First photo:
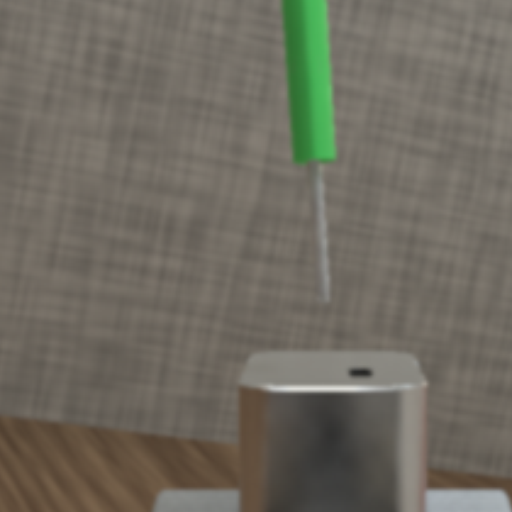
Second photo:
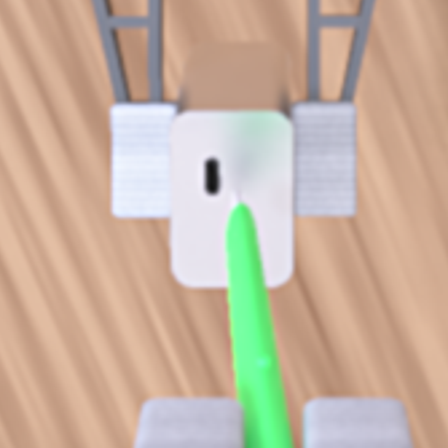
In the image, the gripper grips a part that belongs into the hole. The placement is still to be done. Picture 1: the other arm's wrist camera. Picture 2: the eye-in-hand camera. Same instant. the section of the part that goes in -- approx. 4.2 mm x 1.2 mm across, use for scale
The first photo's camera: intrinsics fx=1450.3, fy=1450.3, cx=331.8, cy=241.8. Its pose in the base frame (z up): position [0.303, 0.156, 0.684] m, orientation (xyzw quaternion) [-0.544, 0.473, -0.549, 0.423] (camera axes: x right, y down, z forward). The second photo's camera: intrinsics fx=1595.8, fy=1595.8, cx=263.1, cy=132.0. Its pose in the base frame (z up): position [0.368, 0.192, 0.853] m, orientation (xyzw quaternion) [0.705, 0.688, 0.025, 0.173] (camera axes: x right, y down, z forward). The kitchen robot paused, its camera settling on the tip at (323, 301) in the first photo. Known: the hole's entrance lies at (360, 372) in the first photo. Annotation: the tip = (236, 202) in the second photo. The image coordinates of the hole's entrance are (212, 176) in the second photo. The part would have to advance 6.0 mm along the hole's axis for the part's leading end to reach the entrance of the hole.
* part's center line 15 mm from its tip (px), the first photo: (312, 130)
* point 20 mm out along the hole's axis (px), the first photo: (360, 140)
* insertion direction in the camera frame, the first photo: [0.00, 1.00, 0.05]
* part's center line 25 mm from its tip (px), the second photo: (247, 286)
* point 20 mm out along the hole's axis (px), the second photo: (205, 229)
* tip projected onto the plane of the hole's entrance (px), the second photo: (237, 187)
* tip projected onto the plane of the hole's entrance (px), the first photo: (323, 370)
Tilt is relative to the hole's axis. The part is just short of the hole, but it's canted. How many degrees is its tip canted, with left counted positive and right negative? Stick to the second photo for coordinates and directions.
+4°
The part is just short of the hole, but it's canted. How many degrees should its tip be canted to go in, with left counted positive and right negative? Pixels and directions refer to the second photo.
-4°
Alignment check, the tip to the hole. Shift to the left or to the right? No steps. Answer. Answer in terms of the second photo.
left
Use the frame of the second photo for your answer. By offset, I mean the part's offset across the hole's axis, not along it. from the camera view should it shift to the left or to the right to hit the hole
to the left
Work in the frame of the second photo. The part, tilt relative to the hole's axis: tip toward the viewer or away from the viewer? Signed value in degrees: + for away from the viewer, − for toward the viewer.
-2
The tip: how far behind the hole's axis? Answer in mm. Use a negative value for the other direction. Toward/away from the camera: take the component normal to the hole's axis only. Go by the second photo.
1.1
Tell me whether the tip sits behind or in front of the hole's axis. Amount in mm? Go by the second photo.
1.1 mm behind
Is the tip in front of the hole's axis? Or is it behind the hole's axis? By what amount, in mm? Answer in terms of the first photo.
1.4 mm behind
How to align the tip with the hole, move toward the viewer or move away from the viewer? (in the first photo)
toward
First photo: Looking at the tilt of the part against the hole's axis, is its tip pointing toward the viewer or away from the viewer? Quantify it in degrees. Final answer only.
3° toward
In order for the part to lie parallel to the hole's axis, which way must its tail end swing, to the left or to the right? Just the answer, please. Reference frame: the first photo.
right
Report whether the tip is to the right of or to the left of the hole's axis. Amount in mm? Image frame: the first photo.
3.2 mm left
